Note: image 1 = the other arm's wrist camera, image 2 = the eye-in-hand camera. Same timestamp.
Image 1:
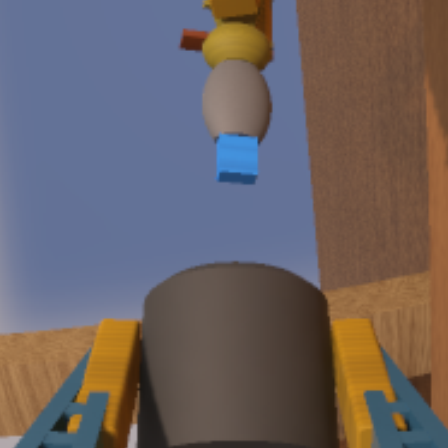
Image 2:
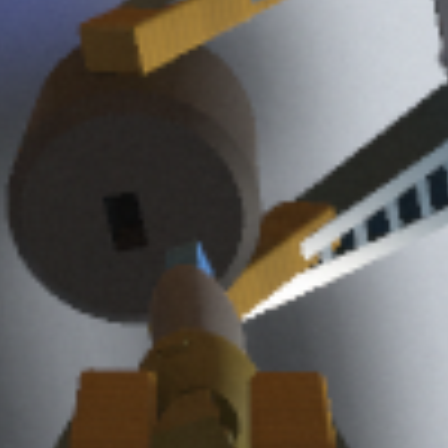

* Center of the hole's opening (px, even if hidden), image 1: (233, 302)
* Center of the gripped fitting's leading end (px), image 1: (237, 178)
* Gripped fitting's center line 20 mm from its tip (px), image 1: (237, 100)
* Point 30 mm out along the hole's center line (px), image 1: (232, 178)
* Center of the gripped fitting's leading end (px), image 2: (193, 271)
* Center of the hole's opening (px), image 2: (125, 222)
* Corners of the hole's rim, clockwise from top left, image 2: (102, 196), (135, 191), (148, 247), (115, 252)
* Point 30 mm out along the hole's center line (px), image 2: (112, 314)
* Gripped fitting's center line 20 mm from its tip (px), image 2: (197, 340)
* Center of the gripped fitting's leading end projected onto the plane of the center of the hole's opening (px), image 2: (196, 203)
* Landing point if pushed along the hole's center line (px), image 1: (237, 278)
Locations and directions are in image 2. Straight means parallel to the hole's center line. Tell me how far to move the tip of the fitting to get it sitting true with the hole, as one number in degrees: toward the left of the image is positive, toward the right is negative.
-2°
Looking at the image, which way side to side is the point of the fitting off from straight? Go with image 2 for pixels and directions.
Left
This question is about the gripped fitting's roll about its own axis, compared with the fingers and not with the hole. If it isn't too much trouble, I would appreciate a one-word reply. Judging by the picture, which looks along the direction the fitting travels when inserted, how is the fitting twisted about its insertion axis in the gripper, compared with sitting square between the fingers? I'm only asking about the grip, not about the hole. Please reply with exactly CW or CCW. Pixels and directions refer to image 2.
CCW
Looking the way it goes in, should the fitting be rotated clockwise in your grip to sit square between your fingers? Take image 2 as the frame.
Yes
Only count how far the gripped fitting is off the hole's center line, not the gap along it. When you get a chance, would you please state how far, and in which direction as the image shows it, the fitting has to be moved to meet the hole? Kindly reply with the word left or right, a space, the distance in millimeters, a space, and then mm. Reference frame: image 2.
left 9.3 mm
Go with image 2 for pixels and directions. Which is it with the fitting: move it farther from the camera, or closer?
Move it farther from the camera, 3.8 mm.
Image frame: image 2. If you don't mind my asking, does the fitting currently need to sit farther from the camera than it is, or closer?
farther
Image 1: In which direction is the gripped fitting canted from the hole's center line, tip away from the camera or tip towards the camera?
Away
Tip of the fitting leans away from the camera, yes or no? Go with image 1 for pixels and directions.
Yes
